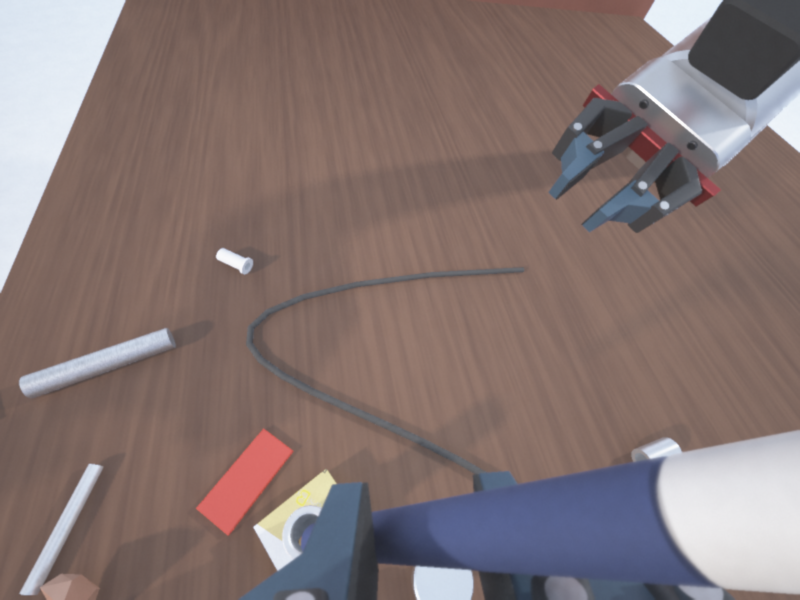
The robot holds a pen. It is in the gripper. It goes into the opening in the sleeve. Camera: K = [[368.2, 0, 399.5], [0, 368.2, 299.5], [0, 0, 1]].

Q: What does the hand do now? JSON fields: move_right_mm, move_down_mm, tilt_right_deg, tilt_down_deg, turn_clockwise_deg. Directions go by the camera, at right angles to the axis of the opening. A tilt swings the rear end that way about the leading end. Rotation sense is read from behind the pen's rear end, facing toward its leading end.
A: {"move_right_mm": -0.3, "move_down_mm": -2.9, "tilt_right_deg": -19, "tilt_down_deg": 1, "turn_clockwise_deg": 0}
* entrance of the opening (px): [307, 532]
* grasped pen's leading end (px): [299, 541]
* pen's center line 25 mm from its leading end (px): [319, 540]
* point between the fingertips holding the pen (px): [423, 523]
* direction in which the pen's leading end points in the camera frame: [-0.45, 0.50, 0.74]
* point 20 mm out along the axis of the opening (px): [303, 532]
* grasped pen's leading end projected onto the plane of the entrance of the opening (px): [307, 540]
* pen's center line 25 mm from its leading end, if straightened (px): [291, 542]
